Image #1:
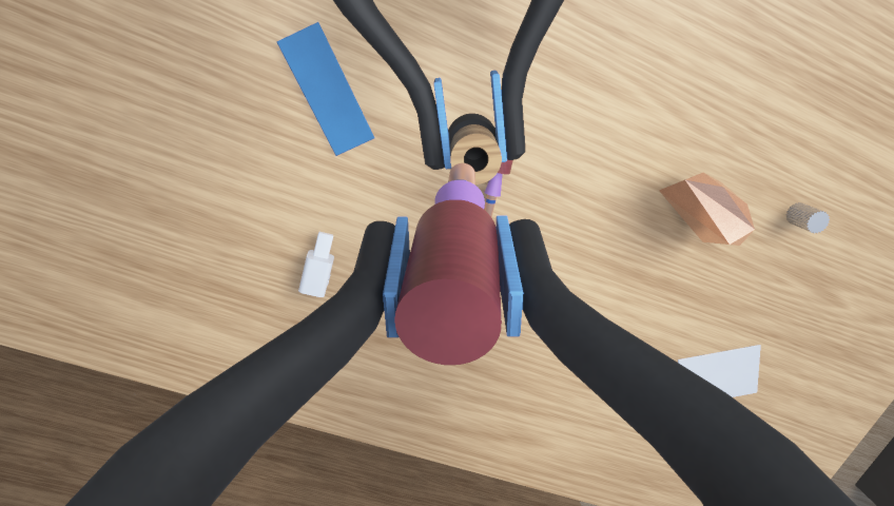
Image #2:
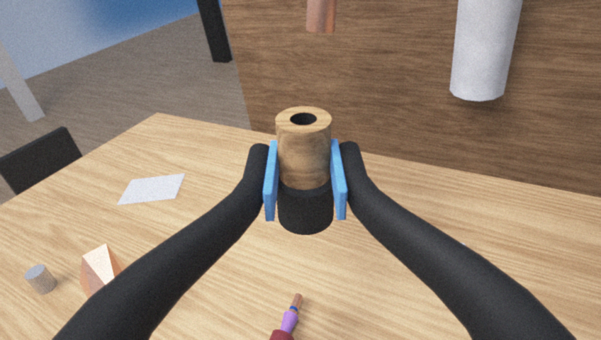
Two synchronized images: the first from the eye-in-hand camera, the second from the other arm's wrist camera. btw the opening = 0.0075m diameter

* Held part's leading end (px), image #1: (462, 175)
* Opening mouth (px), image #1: (476, 159)
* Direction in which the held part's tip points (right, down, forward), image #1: [0.06, -0.48, 0.87]
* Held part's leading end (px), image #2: (320, 31)
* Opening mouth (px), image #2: (303, 118)
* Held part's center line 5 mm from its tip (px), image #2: (322, 7)
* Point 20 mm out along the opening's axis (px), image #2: (301, 44)
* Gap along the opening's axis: 23 mm
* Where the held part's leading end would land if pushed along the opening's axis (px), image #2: (320, 120)
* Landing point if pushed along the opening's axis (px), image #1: (460, 156)
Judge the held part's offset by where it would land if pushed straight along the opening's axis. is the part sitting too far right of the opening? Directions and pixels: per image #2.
yes
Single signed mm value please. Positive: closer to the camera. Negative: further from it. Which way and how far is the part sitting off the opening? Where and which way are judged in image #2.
1
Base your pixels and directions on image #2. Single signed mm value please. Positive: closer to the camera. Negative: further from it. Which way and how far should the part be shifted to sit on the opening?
-1
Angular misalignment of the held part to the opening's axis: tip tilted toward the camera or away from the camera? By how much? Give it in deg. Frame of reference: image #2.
8° toward
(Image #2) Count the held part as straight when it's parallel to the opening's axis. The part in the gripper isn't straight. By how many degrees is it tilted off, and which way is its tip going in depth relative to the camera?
8°, tip toward the camera
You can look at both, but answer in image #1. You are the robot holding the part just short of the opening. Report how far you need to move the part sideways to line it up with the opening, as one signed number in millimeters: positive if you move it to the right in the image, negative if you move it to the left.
+5 mm
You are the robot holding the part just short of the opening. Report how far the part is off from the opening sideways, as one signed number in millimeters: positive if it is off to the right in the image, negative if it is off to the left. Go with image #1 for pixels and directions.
-5 mm
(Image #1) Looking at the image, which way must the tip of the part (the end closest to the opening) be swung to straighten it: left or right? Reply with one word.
left
